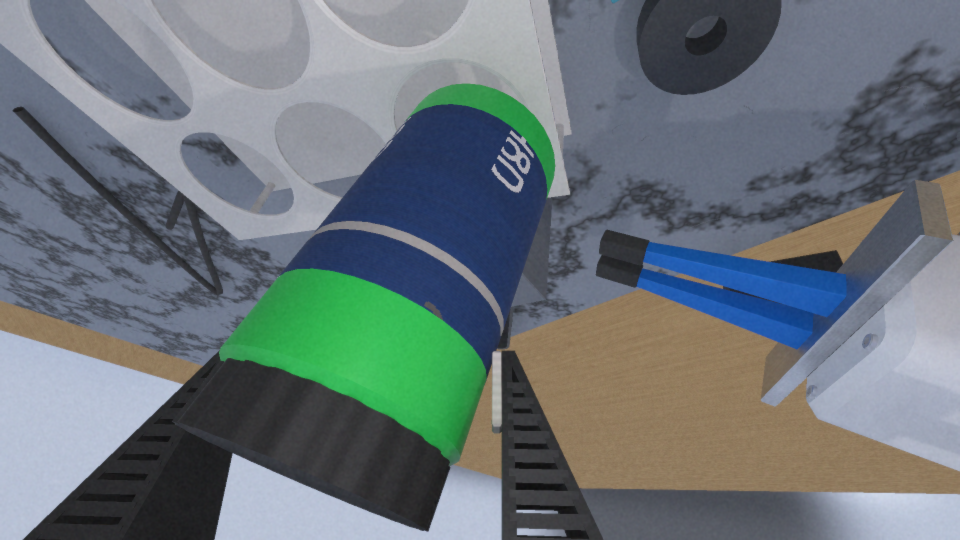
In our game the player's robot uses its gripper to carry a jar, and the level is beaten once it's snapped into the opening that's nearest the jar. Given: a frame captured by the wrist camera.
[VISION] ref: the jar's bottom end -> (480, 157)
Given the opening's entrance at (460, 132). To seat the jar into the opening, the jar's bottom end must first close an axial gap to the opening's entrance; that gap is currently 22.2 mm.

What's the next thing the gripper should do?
Tilt the jar's tail end 10 degrees right, pivoting on its leading end. Move the jar 10.0 mm left and 9.2 mm away from the camera. Then slide it straight in.
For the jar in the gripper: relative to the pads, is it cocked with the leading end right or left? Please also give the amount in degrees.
17 degrees right
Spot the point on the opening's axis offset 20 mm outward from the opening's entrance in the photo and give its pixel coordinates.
(451, 164)
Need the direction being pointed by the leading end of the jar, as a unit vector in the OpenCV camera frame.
[0.31, -0.75, 0.59]
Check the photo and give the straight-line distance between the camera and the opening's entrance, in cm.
17.3 cm
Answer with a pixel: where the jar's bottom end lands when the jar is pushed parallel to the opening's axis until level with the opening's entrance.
(488, 121)
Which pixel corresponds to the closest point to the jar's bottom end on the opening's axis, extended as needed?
(450, 167)
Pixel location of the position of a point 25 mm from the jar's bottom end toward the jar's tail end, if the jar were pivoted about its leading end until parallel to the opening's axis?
(469, 205)
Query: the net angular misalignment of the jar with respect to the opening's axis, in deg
10
